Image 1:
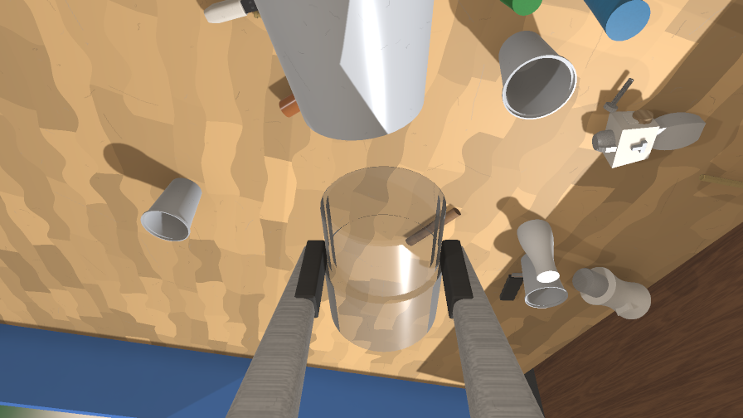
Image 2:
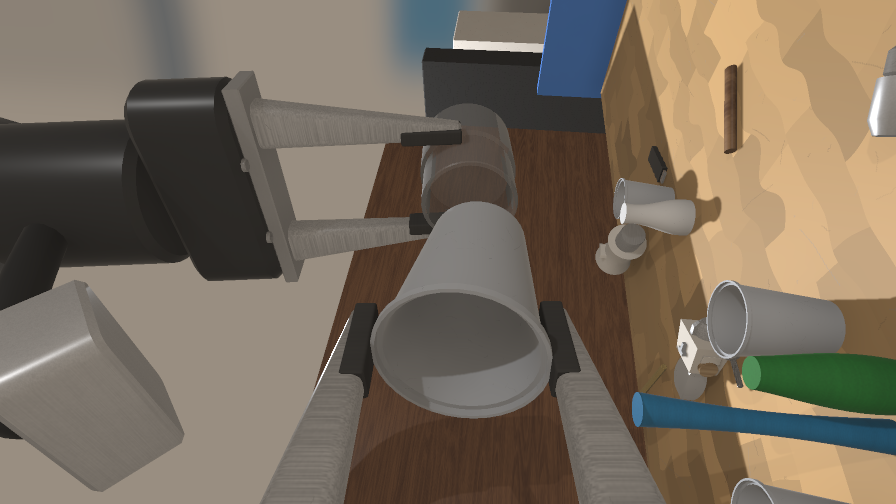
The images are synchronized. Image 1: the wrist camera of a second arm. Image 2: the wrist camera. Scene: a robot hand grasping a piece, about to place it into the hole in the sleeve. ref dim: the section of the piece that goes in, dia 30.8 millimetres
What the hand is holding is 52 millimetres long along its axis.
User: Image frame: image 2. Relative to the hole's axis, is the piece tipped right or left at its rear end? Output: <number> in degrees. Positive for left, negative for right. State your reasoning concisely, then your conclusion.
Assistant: Tip at x=478, y=242
50 mm back along its center line: x=460, y=354
If it were straight, that would be at x=486, y=367
The difference has a component of 25.7 px left
At about 4.09 px/mm, that's 25.7 / 4.09 = 6.3 mm
Its rear end leans asin(6.3 / 50) = 7° that way, so its tip points right
Answer: 7
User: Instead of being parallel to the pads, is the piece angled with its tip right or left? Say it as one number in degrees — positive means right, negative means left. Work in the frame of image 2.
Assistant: 8
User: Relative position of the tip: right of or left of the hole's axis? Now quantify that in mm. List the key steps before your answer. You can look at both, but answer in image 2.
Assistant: Tip at x=478, y=242, hole at x=469, y=204
Gap along the axis ≈ 30.3 mm
Pushed straight in, it lands at x=474, y=193
Its miss has a component of 5.9 px right
Scale that way ≈ 2.6 px/mm
Offset = 5.9 / 2.6 = 2.3 mm
Answer: right, 2.3 mm
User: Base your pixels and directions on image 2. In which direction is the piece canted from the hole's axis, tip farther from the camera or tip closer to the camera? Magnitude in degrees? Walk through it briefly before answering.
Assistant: If it were straight, the piece would be seen about 38° from end-on
It's seen about 33° from end-on
Its rear end leans 38 - 33 = 5° closer to the camera, so its tip points farther from the camera
Answer: farther, 5°
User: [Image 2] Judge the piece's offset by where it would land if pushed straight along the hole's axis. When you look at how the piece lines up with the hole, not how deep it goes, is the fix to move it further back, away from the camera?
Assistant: Yes
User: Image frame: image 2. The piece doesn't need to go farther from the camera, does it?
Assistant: Yes, it does.
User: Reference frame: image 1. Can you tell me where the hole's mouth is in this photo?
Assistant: x=382, y=200
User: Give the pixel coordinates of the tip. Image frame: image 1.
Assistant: x=362, y=102
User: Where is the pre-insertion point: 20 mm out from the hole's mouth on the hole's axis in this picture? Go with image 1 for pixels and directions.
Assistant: x=382, y=141
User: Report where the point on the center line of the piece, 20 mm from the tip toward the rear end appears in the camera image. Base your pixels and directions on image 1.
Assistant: x=350, y=20
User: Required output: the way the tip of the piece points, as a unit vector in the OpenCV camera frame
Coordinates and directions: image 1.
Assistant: [0.12, 0.67, 0.74]
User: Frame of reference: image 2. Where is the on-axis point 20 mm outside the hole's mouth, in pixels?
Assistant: x=471, y=236
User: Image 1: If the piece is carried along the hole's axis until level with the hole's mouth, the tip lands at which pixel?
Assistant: x=366, y=196
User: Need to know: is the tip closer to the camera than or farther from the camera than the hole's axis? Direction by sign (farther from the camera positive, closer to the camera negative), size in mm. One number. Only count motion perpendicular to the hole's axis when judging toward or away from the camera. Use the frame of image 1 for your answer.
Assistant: 2.1
